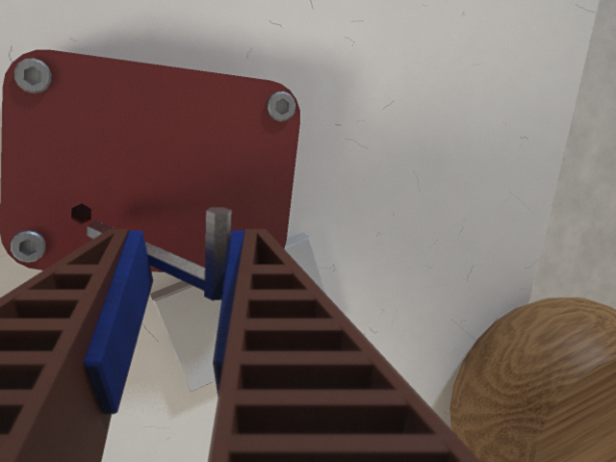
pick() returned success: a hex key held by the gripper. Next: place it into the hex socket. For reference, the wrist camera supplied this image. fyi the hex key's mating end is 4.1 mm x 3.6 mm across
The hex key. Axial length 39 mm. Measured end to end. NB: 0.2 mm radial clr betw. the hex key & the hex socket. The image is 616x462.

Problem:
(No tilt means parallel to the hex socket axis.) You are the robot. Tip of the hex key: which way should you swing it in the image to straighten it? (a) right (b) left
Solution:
a
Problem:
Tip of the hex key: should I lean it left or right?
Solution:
Right.
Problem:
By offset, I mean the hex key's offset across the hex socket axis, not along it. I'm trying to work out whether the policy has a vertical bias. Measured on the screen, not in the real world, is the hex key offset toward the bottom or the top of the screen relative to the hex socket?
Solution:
Bottom
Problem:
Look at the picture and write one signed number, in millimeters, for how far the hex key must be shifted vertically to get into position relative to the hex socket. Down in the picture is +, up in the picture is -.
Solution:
-1.9 mm
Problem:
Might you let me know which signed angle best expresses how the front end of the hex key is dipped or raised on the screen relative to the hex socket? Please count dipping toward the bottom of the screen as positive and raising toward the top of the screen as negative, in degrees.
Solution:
-6°
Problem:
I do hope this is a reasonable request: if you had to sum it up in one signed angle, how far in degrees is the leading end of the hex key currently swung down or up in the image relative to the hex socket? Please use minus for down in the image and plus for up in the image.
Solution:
+6°
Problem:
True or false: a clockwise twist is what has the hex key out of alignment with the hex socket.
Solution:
False
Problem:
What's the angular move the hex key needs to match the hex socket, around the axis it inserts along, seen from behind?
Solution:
6 degrees clockwise
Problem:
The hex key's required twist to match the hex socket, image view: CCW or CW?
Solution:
CW
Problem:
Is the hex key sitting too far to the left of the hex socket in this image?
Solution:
No
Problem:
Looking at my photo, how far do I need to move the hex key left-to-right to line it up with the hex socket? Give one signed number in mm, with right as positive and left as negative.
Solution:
-2.2 mm
